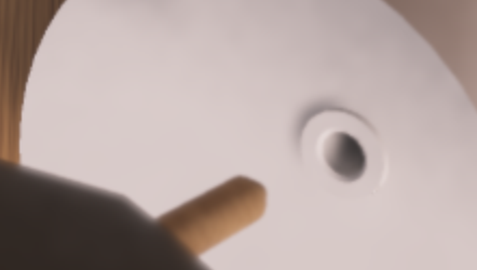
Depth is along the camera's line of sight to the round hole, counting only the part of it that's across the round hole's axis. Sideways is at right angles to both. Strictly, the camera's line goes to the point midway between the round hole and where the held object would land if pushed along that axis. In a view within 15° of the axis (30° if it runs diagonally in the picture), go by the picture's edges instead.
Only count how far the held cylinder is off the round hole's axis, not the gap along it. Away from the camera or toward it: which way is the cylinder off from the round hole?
toward
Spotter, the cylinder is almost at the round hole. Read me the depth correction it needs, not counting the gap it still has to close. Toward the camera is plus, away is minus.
-2 mm
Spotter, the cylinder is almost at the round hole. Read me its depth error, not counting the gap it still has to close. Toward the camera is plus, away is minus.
+2 mm
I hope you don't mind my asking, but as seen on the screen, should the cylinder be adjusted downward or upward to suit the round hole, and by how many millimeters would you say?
Downward, 1 mm
